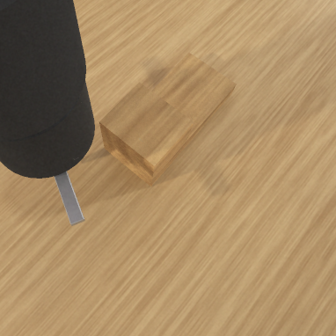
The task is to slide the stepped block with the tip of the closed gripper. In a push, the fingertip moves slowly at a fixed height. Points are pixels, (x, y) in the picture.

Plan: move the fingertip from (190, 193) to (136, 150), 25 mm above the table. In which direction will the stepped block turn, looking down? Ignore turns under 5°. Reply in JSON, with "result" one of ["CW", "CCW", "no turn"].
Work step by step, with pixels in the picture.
In the picture, it goes mostly left.
The center of mass is at (160, 122).
The push's line passes below the center of mass.
Pushing left, below the center of mass, turns it clockwise.
Answer: {"result": "CW"}
